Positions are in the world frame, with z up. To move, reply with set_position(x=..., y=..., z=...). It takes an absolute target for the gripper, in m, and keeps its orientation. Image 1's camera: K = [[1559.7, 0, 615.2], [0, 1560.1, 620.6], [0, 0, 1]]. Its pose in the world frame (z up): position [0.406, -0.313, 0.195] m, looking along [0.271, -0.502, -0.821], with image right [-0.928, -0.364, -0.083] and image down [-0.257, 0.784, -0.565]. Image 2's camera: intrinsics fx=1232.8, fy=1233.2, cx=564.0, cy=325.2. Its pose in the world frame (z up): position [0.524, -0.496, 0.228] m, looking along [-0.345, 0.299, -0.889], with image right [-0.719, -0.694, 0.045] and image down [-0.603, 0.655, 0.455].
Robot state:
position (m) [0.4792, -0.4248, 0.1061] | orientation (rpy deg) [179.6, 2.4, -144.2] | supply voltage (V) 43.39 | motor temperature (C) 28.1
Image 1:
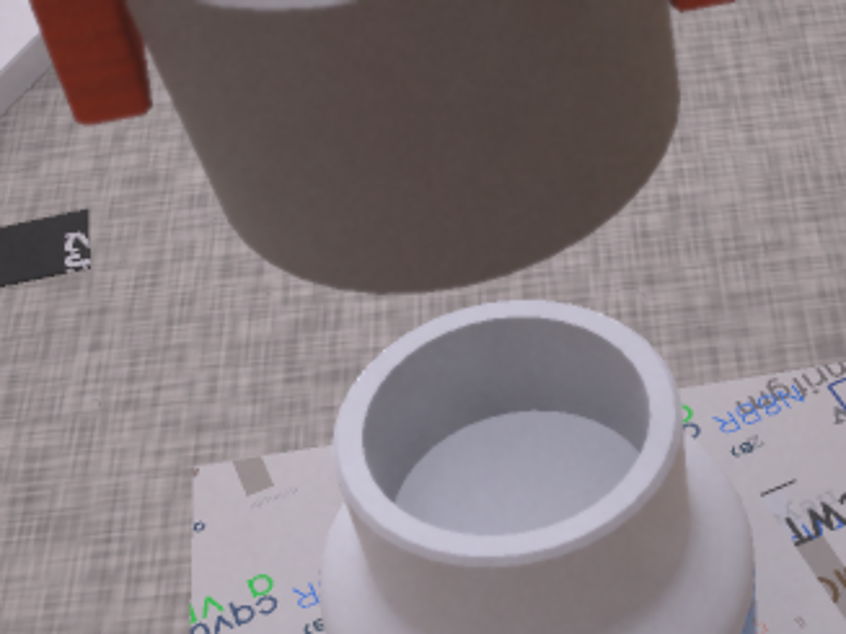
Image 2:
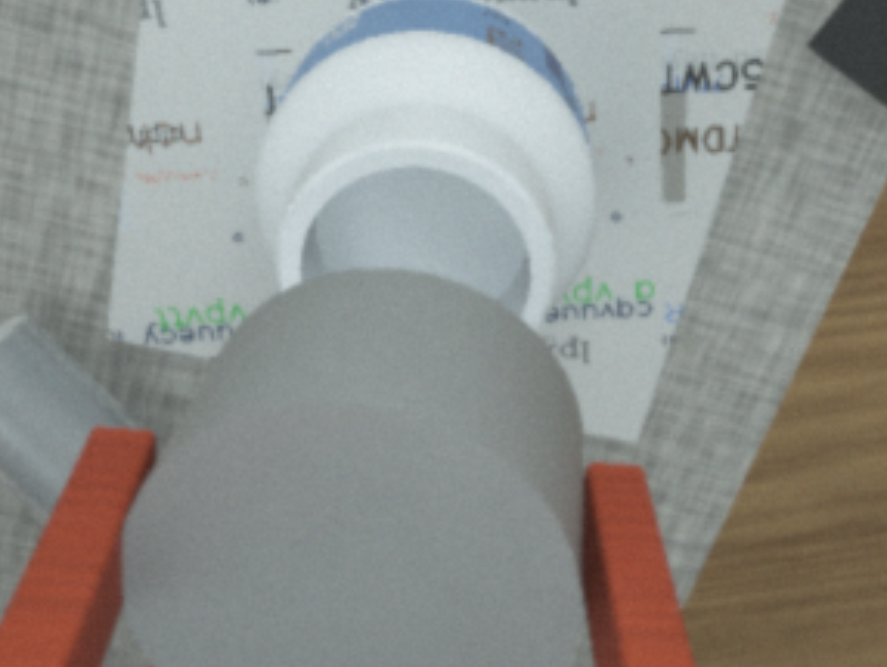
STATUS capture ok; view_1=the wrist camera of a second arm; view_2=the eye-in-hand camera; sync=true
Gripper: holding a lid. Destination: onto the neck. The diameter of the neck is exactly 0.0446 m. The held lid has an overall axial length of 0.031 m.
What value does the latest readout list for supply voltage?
43.39 V
